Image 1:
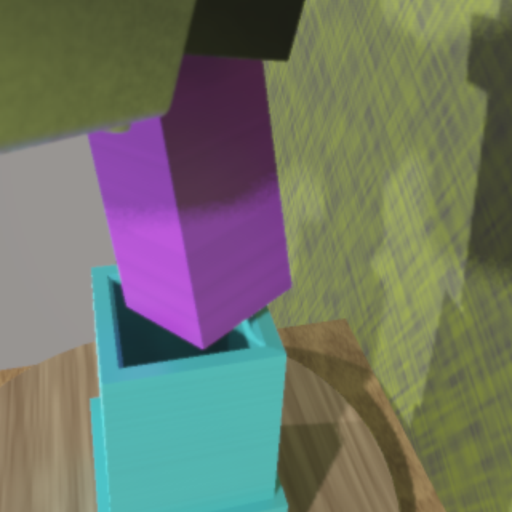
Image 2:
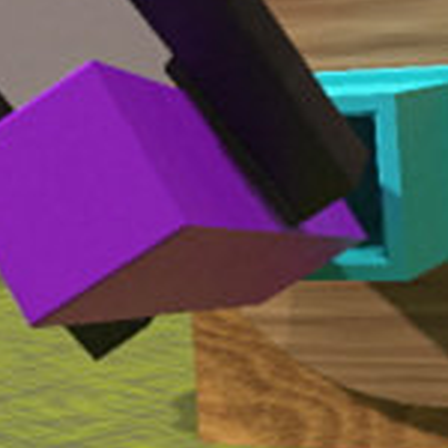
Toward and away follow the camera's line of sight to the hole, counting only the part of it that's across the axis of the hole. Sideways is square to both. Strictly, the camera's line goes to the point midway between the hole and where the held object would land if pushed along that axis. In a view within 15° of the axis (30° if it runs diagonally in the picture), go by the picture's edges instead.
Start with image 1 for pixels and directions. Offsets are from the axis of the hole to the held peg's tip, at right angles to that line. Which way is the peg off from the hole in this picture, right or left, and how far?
Right, 4.4 mm

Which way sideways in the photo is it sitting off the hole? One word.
right

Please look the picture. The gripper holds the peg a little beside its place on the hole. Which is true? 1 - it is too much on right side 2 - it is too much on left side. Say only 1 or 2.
1

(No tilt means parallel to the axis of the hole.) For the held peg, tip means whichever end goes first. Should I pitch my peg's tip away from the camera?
Yes.

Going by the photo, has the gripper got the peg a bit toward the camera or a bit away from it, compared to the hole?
A bit toward the camera, 2.8 mm.

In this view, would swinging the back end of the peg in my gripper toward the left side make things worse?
Yes

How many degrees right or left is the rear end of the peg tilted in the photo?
10° left.

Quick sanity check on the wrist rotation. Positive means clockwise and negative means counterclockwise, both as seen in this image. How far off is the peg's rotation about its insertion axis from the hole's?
-31°

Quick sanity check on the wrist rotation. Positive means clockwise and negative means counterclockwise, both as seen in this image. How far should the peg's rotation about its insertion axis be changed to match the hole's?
31°

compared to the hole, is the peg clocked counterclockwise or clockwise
counterclockwise
